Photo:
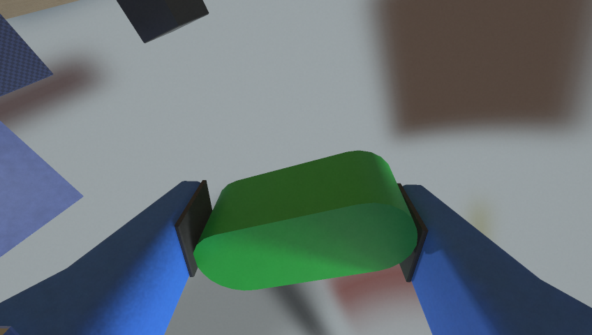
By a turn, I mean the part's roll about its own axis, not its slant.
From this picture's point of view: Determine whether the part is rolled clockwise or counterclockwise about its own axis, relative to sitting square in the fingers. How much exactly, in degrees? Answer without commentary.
19° counterclockwise
